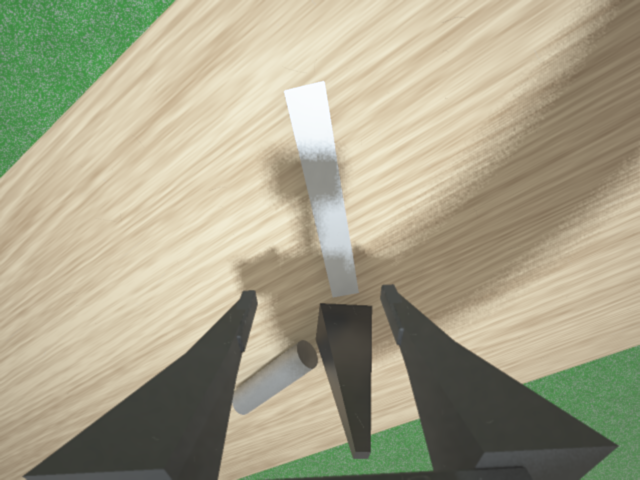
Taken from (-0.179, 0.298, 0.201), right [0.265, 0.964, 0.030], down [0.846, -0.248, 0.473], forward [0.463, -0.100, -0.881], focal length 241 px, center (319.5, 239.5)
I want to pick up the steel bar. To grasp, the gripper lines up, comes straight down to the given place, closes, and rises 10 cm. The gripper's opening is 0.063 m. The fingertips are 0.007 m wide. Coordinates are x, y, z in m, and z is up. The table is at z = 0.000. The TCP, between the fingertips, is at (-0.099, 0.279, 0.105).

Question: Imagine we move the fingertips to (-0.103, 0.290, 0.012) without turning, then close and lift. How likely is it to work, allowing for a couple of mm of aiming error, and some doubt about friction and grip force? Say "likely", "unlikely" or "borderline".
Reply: borderline
